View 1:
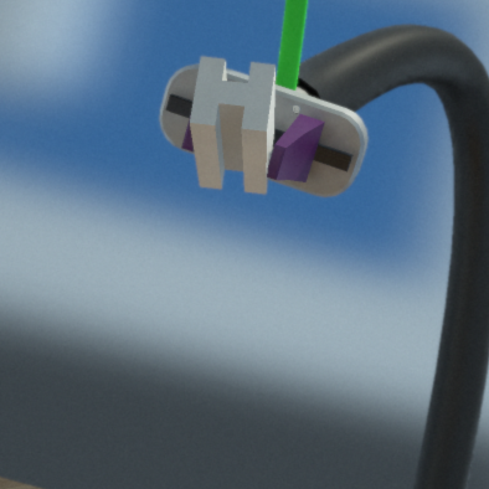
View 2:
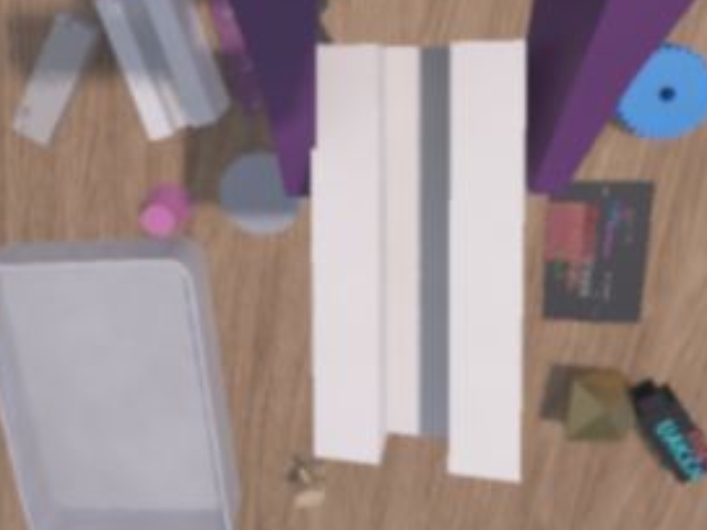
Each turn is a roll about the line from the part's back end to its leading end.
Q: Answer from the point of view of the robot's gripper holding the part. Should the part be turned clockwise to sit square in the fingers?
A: no

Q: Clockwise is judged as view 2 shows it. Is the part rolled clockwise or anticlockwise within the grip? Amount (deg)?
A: 13 degrees clockwise

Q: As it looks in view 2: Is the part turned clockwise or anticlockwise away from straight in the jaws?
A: clockwise
